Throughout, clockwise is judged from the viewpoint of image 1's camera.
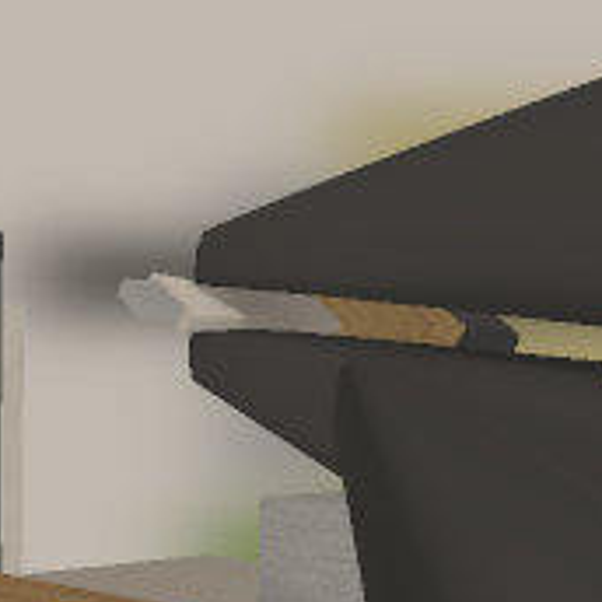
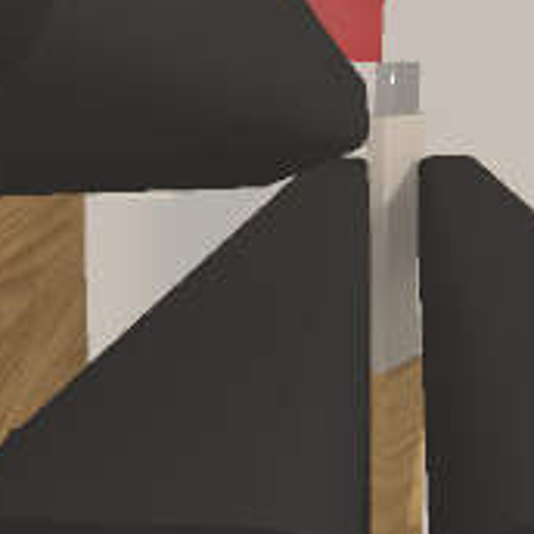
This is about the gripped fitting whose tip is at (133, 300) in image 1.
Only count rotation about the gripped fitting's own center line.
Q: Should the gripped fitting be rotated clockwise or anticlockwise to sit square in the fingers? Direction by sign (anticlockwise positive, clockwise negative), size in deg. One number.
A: 29
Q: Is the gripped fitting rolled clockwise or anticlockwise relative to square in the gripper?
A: Clockwise
